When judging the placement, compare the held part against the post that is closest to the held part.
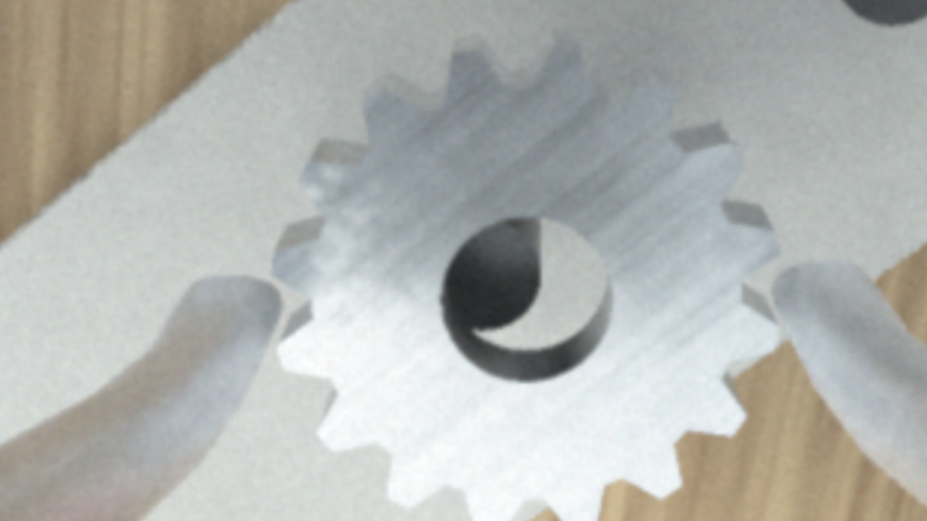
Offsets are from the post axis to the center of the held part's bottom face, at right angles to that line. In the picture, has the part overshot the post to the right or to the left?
It has overshot to the right.
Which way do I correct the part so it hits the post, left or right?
left
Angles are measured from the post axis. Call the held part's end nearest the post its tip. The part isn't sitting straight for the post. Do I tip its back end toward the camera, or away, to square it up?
Away
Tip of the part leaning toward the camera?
No
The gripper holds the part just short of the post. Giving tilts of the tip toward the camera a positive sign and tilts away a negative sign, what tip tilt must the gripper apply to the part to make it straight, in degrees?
+6°
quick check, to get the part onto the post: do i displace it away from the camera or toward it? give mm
away from the camera, 2.2 mm
